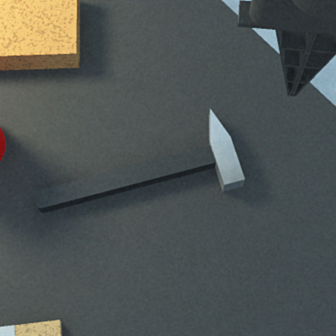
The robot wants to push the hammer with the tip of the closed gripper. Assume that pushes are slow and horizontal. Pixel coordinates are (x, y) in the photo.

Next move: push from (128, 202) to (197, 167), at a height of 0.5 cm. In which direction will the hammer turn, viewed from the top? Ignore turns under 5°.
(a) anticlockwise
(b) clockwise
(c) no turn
b
